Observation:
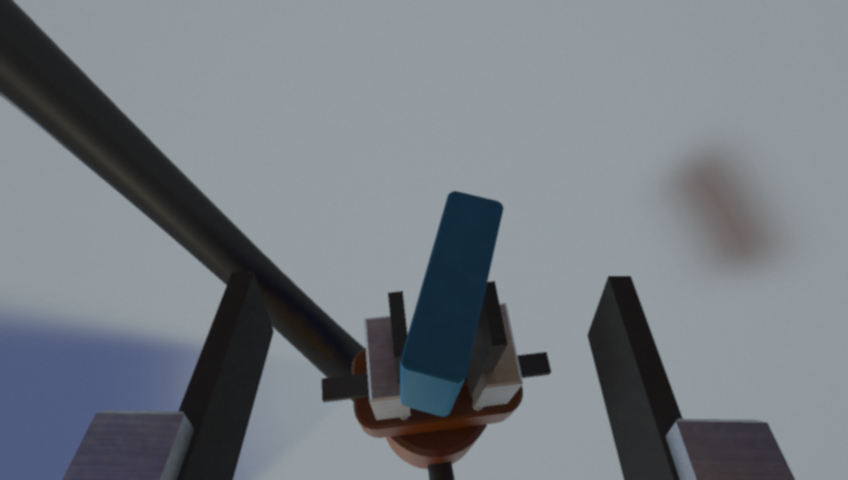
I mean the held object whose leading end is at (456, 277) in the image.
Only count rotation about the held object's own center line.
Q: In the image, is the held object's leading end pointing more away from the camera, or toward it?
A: toward
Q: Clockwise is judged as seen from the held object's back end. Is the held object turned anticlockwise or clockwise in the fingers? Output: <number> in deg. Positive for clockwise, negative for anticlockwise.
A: -22
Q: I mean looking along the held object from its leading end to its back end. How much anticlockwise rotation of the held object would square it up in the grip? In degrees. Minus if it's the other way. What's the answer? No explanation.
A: 22
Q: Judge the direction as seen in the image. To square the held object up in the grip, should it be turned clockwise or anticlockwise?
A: anticlockwise
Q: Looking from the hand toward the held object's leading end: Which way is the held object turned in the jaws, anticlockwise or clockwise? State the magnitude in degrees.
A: 22° anticlockwise
